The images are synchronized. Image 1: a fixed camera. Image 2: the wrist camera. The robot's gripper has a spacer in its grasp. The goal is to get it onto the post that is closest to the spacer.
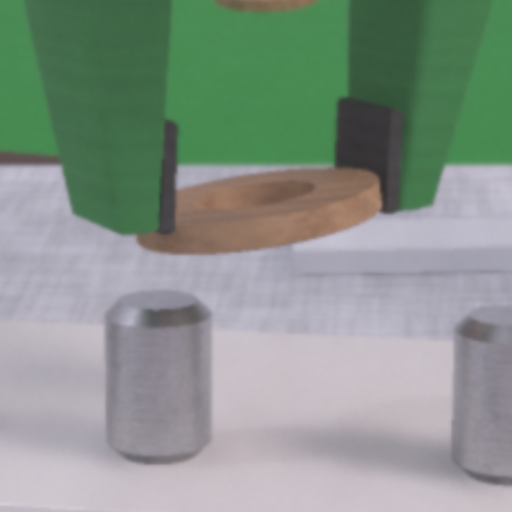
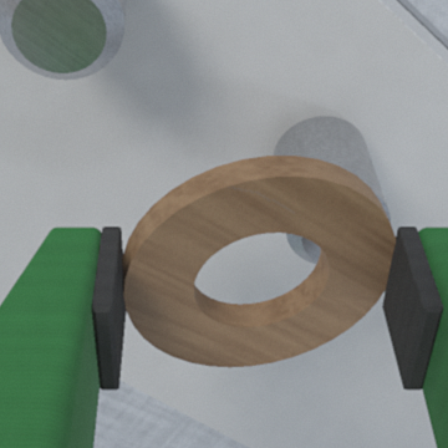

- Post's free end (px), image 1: (158, 299)
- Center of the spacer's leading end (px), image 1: (259, 223)
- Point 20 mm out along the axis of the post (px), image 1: (156, 156)
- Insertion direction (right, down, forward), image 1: [0.00, 0.98, 0.19]
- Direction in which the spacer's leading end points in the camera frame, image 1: [0.14, 0.97, 0.19]
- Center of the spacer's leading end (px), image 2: (255, 259)
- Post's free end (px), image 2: (340, 236)
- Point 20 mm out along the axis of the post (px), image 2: (367, 341)
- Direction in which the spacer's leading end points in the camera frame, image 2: [-0.15, -0.69, 0.70]
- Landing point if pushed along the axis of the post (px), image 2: (248, 209)
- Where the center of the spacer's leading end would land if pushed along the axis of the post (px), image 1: (259, 295)

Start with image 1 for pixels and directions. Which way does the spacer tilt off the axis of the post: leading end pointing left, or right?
Right

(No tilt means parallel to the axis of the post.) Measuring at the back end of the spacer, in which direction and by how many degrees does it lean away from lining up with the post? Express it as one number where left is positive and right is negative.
+8°

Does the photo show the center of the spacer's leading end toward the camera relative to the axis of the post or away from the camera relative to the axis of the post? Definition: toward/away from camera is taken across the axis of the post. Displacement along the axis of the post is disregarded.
Away

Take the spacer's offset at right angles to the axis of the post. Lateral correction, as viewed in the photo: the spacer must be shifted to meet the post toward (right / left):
Left
